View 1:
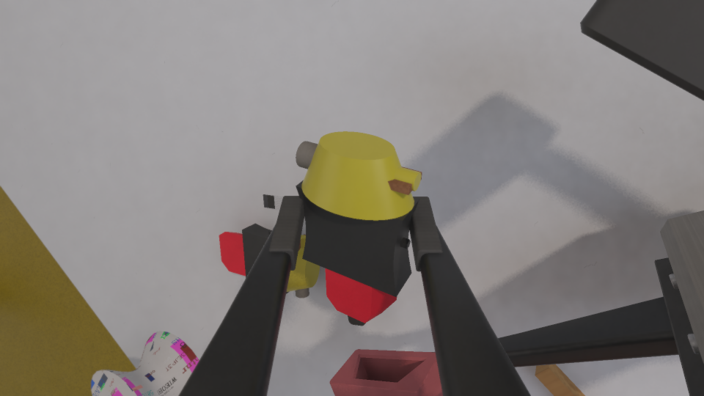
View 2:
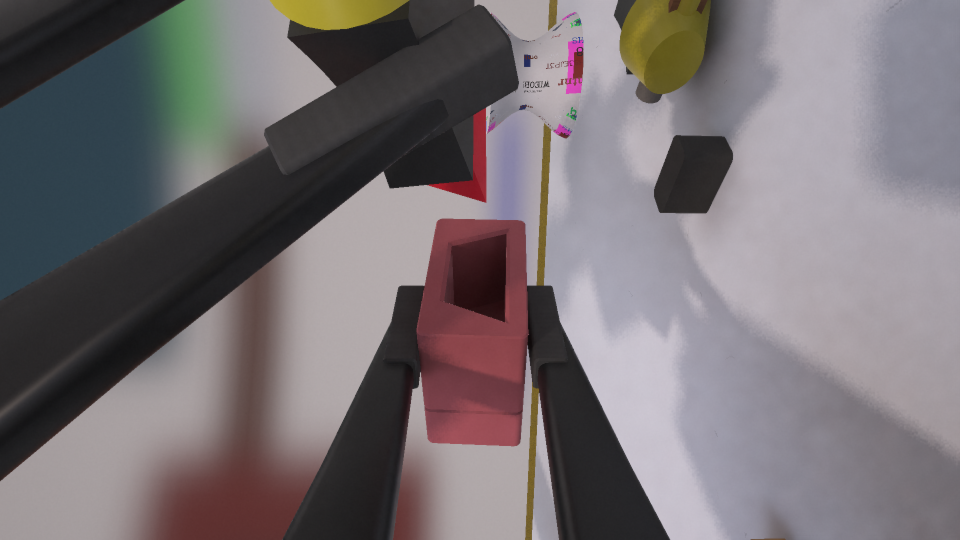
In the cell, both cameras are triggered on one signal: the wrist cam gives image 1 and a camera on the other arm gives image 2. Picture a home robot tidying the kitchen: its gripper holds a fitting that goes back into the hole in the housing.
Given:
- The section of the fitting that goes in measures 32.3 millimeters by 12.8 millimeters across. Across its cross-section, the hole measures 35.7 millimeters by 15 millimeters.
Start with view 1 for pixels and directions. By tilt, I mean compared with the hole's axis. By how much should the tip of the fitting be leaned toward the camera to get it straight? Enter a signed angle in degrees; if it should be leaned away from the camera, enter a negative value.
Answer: 27°
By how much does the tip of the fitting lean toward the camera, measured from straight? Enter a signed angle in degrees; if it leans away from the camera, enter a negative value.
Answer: -27°
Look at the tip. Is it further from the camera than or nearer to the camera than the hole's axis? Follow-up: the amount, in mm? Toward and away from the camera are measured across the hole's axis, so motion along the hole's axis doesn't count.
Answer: Nearer, 1 mm
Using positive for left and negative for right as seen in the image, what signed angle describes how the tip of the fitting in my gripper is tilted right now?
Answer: 14°
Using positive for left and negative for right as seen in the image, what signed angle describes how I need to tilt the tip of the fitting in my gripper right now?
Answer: -14°
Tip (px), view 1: (355, 310)
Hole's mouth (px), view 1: (382, 367)
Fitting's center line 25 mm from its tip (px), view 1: (355, 268)
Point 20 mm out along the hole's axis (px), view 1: (368, 329)
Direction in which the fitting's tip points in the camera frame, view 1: [0.00, 0.83, 0.56]
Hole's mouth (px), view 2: (476, 270)
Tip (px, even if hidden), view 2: (465, 161)
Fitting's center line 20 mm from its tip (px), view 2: (443, 105)
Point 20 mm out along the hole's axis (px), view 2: (476, 204)
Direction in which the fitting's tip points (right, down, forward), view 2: [0.20, 0.37, 0.91]
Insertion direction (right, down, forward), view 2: [0.01, 0.78, 0.63]
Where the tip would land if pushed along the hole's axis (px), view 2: (467, 267)
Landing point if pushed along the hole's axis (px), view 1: (379, 371)
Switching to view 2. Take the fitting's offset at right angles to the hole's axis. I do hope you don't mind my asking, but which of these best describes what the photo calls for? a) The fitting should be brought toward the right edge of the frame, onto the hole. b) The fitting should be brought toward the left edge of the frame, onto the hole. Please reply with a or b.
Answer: a
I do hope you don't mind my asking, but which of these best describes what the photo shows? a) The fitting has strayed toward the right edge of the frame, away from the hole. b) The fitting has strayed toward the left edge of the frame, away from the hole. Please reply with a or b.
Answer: b
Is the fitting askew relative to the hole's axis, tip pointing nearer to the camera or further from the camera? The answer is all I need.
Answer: Further
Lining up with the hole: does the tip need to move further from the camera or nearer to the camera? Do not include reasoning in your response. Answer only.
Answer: Nearer
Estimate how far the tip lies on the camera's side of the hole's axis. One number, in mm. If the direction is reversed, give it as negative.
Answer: -1
